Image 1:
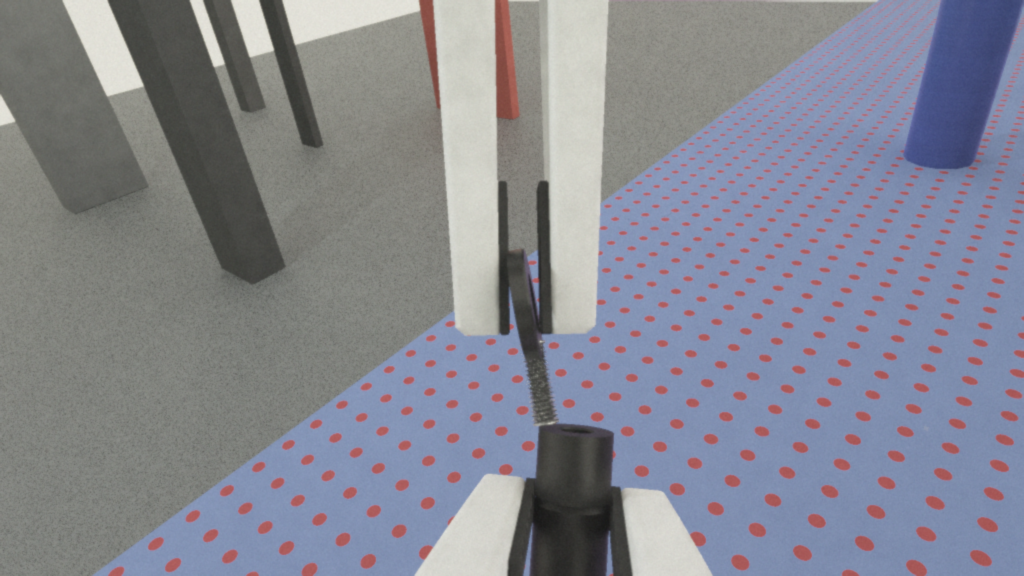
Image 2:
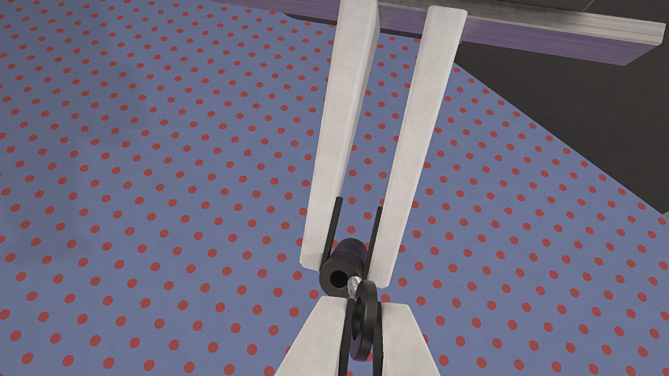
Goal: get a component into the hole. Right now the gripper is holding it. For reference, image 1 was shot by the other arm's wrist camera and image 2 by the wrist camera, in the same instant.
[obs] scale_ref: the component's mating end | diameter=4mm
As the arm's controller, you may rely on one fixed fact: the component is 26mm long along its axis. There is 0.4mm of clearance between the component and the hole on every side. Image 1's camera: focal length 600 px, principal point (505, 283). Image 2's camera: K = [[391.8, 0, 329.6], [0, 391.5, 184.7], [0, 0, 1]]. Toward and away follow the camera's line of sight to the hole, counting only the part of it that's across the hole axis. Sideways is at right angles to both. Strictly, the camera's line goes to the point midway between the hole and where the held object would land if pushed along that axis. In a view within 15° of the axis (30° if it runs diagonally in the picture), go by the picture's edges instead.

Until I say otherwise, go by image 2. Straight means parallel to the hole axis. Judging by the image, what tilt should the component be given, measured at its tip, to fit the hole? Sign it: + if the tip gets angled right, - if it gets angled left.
13.9°
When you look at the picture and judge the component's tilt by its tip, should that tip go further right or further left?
The tip should go further right.
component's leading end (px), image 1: (546, 423)
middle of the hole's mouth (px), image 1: (576, 430)
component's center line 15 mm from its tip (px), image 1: (528, 320)
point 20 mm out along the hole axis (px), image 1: (584, 290)
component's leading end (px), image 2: (354, 282)
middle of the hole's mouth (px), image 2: (338, 279)
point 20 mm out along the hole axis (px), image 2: (322, 313)
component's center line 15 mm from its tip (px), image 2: (361, 313)
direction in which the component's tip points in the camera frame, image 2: [-0.03, -0.21, 0.98]
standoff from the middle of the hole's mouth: 0.6 mm
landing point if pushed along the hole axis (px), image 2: (355, 282)
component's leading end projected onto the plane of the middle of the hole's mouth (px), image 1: (545, 428)
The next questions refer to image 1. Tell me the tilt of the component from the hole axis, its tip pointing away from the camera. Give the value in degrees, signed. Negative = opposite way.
-2.9
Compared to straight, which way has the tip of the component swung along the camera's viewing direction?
Toward the camera
